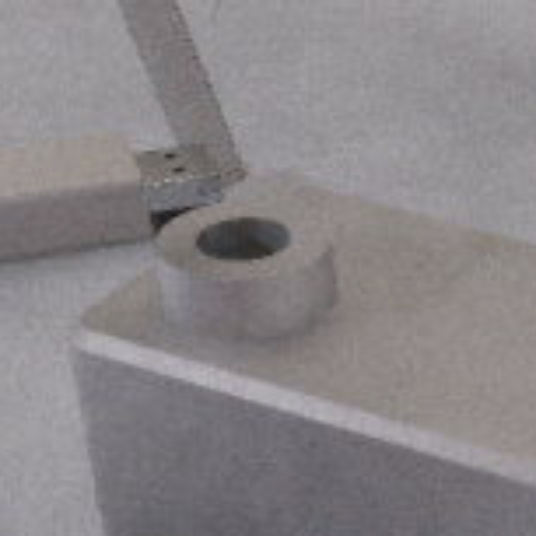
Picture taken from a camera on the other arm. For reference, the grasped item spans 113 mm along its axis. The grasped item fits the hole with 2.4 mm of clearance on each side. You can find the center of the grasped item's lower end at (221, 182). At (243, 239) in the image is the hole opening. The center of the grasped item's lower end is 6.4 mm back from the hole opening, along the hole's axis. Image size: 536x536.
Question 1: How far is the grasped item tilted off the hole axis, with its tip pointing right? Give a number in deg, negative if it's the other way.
+16
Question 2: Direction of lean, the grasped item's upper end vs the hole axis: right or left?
Left
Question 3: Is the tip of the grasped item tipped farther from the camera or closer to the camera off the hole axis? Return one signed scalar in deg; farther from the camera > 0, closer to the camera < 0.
-9
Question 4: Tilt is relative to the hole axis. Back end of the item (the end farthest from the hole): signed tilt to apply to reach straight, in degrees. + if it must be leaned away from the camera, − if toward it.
-9°
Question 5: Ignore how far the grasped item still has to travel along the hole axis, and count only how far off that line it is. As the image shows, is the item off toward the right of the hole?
No
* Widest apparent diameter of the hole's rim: 97 px
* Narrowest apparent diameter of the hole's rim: 43 px
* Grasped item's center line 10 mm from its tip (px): (184, 92)
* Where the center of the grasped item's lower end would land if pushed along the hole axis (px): (228, 236)
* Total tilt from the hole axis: 18°
